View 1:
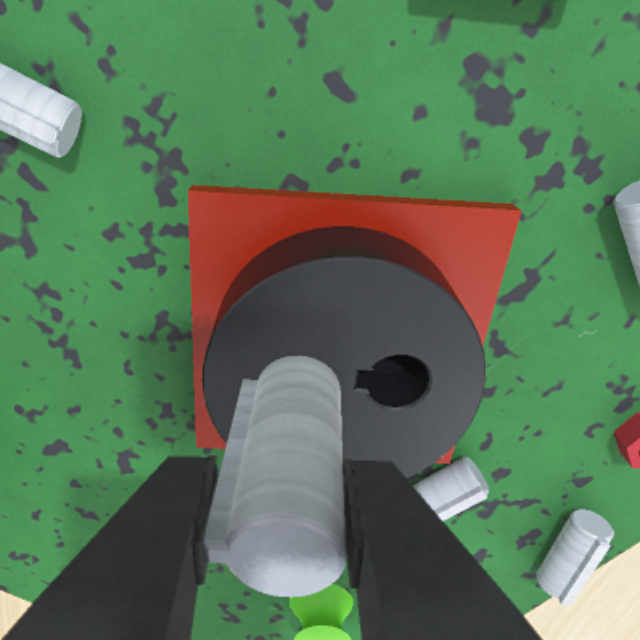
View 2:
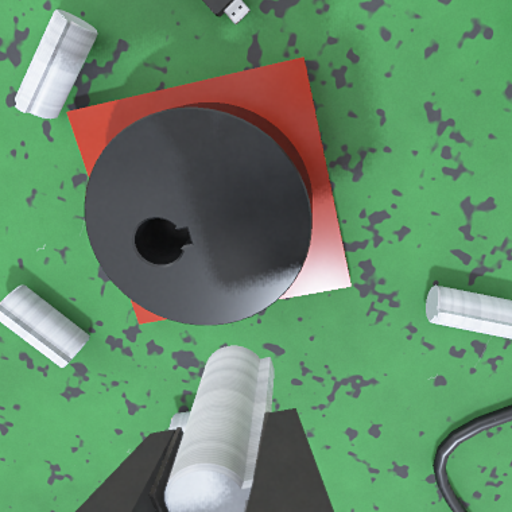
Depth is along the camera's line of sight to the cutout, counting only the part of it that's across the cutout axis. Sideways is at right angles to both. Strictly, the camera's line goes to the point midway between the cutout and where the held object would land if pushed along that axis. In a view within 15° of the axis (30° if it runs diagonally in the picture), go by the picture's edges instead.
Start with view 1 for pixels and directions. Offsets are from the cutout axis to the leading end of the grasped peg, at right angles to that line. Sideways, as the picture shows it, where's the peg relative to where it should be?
Too far left
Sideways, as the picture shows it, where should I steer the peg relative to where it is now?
Further right
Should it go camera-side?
No.
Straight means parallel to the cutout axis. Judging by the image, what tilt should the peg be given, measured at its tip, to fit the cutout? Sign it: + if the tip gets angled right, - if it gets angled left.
-3°
